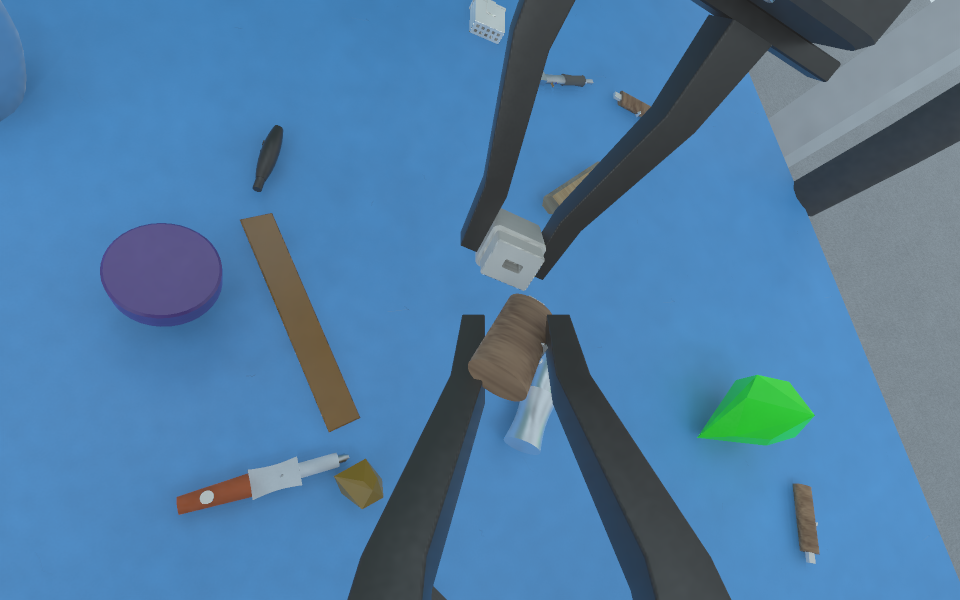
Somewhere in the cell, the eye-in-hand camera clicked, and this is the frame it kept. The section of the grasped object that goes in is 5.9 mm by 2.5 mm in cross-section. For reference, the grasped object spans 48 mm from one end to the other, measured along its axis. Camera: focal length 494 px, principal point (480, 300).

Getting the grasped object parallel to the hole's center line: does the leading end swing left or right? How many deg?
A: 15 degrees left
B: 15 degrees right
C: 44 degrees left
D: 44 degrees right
A
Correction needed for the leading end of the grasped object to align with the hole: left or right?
left
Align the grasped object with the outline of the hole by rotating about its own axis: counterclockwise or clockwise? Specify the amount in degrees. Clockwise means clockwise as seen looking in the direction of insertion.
0 degrees
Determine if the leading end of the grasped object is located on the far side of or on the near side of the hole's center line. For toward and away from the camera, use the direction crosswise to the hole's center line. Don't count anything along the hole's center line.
far side
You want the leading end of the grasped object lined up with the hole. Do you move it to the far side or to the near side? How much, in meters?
near side, 0.0080 m
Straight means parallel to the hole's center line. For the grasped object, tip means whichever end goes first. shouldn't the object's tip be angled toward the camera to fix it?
yes
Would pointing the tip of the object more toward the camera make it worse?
No
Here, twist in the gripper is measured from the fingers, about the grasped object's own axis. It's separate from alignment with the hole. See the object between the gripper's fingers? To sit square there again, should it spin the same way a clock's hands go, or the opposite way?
It should spin the opposite way to a clock's hands, by 28°.
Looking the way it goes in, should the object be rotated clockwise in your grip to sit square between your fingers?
No
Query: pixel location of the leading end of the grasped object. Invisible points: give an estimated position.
(534, 302)
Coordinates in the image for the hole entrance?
(512, 266)
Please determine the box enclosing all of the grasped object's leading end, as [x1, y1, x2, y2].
[525, 294, 544, 310]
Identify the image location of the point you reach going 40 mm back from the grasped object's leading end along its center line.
(505, 363)
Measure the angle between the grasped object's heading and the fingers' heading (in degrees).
22 degrees
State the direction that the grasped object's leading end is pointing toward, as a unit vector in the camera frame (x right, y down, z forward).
[0.28, -0.38, 0.88]
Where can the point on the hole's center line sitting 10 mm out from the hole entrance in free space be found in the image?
(515, 282)
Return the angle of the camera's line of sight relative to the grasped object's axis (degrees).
25 degrees
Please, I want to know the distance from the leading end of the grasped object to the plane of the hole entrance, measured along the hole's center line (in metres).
0.0113 m
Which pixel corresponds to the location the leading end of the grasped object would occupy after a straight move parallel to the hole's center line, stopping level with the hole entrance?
(531, 283)
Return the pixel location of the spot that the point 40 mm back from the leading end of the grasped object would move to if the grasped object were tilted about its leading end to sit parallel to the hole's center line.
(553, 390)
